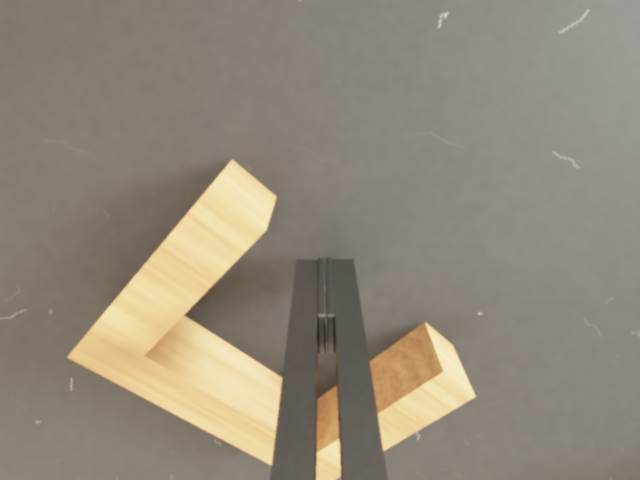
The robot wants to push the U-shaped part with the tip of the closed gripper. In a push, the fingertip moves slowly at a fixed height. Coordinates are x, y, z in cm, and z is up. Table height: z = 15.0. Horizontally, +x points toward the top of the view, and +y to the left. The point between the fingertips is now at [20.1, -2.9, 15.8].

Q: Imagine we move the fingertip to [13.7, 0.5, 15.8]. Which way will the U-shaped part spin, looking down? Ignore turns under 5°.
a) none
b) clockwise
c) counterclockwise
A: a

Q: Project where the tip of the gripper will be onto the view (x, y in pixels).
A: [242, 405]
